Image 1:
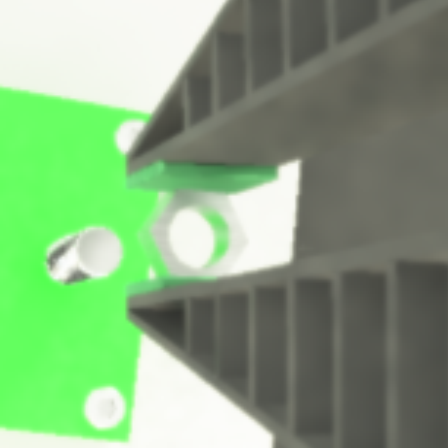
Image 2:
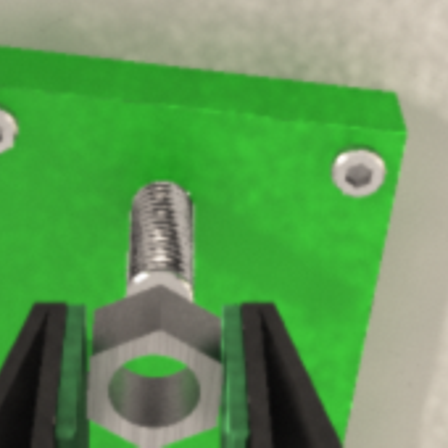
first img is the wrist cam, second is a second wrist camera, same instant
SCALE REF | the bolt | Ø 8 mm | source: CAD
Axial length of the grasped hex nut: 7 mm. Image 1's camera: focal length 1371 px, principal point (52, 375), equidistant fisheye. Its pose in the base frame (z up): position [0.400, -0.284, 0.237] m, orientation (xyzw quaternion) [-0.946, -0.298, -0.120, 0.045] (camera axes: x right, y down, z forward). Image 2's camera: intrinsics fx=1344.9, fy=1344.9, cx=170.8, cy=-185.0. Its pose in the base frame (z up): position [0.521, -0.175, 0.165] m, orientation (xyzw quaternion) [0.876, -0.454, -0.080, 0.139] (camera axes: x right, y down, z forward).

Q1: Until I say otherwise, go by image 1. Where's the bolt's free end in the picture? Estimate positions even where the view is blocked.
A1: (99, 251)
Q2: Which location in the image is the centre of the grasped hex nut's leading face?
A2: (184, 240)
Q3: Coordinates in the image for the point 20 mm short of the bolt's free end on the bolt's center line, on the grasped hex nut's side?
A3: (140, 236)
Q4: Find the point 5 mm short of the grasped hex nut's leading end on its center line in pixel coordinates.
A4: (196, 237)
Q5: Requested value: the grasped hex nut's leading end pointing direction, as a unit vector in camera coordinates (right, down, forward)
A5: [-0.23, 0.00, 0.97]
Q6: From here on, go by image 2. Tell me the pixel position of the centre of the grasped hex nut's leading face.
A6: (155, 341)
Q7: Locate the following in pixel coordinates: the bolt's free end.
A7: (159, 300)
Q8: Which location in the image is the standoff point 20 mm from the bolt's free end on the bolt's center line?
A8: (155, 431)
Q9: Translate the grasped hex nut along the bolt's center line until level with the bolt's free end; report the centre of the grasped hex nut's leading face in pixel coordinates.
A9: (158, 241)
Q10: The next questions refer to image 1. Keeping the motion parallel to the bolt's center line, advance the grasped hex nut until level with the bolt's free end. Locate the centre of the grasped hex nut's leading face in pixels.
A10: (148, 251)
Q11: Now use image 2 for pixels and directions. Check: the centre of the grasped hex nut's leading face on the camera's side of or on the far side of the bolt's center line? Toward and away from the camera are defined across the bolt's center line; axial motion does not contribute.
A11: Camera's side
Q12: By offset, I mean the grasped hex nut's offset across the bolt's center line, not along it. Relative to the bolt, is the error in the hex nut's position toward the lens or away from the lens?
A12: Toward the lens
